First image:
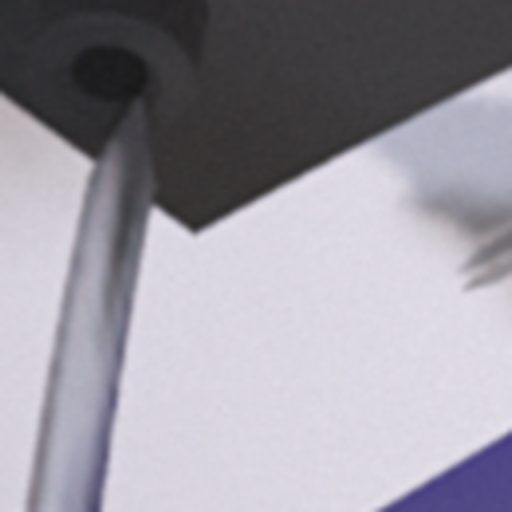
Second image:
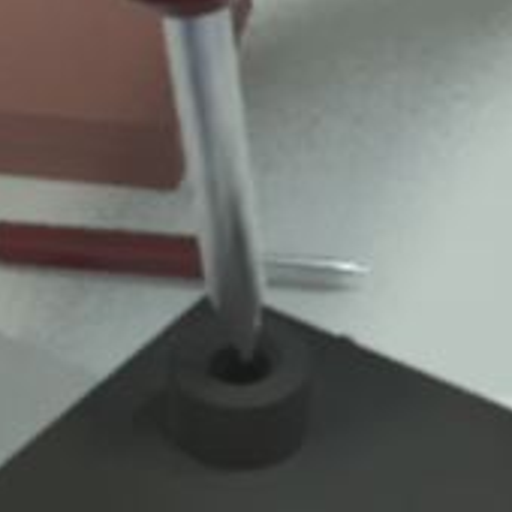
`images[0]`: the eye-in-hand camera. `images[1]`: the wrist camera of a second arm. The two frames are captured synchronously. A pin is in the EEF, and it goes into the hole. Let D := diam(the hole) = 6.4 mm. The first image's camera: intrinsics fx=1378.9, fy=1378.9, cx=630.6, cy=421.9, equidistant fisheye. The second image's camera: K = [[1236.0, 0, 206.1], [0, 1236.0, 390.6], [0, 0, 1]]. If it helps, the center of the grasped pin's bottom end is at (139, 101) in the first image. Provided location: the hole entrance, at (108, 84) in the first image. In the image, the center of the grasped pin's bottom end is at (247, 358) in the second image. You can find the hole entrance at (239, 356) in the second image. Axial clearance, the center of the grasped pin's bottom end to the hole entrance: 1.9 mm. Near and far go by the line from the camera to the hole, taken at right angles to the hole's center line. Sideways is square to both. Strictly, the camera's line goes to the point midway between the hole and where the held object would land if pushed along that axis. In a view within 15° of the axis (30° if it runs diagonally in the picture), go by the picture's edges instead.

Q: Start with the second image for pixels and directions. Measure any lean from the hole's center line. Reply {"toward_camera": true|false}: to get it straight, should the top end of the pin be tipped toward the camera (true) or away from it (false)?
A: {"toward_camera": true}

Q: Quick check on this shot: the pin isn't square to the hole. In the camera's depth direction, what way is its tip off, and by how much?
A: Toward the camera, 1.9°

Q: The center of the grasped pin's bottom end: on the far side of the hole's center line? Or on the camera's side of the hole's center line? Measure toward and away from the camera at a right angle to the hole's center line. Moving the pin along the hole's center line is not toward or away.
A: camera's side

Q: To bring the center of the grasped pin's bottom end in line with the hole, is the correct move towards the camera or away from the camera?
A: away

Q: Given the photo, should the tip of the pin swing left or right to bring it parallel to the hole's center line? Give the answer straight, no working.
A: left

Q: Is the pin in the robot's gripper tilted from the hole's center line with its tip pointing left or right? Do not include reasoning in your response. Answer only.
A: right
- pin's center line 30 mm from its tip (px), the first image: (70, 459)
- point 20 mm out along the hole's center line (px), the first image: (71, 288)
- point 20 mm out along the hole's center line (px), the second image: (239, 180)
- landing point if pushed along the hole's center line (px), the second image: (247, 374)
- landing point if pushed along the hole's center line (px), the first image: (142, 83)
